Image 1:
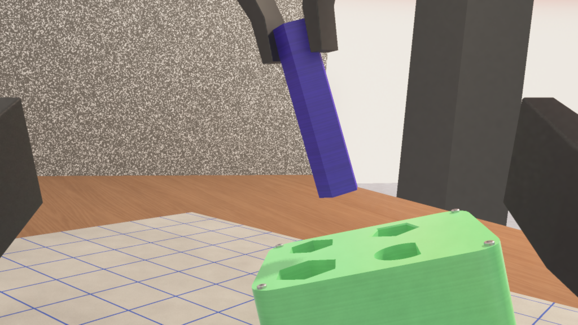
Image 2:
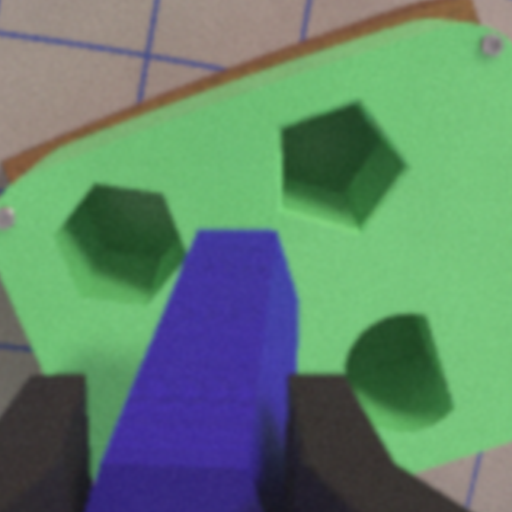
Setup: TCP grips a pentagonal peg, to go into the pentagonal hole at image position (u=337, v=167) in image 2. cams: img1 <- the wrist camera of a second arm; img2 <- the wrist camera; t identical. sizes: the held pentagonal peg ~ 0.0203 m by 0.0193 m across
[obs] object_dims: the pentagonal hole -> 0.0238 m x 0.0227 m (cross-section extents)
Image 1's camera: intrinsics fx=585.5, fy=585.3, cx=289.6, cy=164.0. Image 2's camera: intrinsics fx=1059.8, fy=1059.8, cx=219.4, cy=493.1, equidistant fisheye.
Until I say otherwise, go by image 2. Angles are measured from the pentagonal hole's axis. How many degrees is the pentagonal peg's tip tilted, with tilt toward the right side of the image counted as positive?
3°

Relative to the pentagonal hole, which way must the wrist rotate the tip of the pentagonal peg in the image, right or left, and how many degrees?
Left, 3 degrees

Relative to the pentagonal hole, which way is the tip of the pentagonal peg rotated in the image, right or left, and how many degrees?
Right, 3 degrees

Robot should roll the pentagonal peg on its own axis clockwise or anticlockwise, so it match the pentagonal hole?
anticlockwise

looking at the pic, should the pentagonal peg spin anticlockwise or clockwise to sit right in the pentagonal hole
anticlockwise

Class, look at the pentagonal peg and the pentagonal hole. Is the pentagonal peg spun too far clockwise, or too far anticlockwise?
clockwise

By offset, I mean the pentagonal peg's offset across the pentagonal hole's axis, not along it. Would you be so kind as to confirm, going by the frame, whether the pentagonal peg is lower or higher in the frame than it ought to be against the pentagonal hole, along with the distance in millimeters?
Lower, 14.7 mm

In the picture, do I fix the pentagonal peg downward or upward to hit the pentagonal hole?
Fix it upward in the picture.

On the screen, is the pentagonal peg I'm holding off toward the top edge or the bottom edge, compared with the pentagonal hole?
bottom

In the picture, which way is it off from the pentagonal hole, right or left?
left

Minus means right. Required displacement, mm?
-17.8 mm
